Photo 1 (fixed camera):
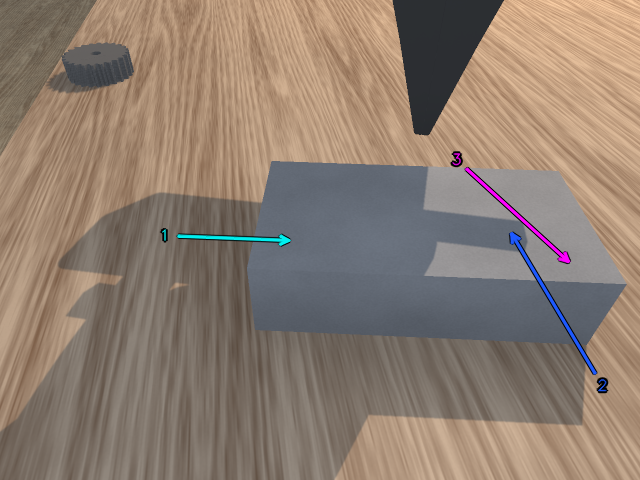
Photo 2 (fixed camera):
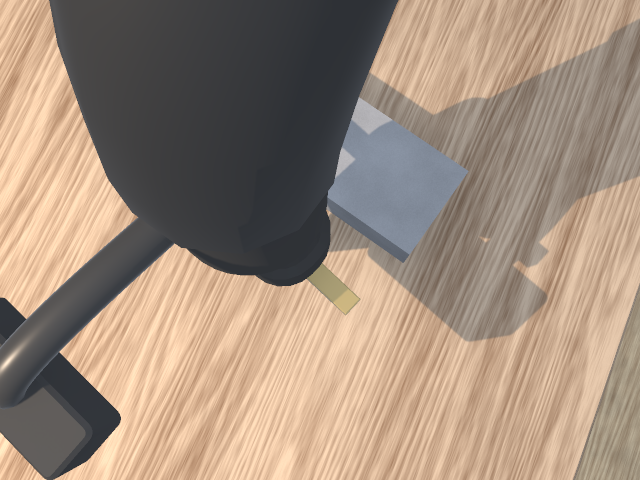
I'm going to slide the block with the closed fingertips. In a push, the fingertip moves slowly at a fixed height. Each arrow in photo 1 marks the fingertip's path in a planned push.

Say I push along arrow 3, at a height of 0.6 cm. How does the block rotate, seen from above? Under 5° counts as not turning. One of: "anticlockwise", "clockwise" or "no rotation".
clockwise

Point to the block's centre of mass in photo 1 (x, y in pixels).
(416, 245)
